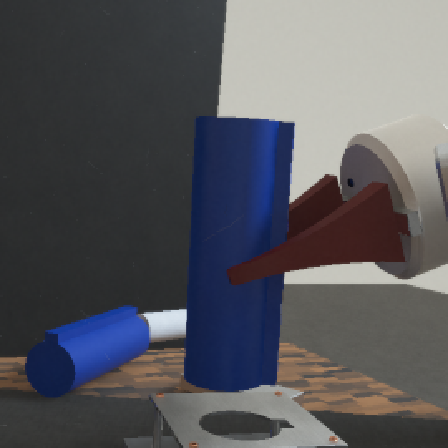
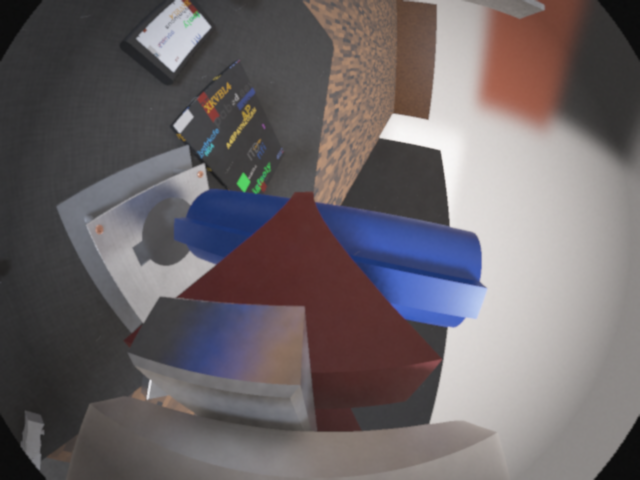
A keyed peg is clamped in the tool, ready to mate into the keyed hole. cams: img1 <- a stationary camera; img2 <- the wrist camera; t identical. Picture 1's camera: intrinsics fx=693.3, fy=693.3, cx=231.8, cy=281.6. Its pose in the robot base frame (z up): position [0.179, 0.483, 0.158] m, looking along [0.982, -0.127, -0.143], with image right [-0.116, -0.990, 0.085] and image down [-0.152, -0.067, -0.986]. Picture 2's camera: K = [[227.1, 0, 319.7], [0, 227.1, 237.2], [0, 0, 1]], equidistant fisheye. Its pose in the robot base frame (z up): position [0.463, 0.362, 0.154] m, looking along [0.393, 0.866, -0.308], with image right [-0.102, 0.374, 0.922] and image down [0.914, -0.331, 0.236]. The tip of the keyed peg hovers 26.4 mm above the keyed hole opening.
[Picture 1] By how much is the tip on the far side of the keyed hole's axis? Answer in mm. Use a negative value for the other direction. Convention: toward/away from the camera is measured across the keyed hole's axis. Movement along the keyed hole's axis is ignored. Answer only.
-8.5
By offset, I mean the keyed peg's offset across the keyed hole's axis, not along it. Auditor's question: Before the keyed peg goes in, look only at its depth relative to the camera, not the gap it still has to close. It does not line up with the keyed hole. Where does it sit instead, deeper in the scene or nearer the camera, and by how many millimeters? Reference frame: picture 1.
Nearer the camera, 8.5 mm
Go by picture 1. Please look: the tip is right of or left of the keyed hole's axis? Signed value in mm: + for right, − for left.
-10.2
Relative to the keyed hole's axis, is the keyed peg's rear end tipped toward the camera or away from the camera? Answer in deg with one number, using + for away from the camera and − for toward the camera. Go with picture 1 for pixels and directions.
-2
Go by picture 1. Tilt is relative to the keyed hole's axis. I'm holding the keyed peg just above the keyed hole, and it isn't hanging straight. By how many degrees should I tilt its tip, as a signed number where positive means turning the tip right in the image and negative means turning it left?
-2°
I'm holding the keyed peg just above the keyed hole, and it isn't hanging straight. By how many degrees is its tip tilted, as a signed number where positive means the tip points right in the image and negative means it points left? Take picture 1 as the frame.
2°
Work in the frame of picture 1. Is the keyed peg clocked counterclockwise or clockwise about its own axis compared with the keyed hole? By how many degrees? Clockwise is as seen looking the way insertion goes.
25° clockwise
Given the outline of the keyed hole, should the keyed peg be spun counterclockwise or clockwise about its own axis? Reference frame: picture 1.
Counterclockwise
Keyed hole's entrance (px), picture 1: (240, 424)
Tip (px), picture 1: (223, 377)
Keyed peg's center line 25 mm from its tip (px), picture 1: (226, 328)
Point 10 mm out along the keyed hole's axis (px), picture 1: (241, 406)
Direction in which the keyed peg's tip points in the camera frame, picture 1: [-0.06, 0.98, 0.18]
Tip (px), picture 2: (211, 224)
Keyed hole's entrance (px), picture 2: (171, 232)
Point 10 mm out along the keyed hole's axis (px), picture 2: (180, 236)
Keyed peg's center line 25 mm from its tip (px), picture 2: (246, 233)
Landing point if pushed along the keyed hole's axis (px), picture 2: (184, 216)
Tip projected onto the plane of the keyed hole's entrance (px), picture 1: (219, 428)
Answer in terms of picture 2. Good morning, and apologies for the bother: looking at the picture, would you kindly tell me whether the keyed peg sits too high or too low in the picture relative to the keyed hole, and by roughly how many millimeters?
Too high, by 12.1 mm
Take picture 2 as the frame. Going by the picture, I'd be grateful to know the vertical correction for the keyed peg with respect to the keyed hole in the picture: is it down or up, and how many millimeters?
Down, 12.1 mm
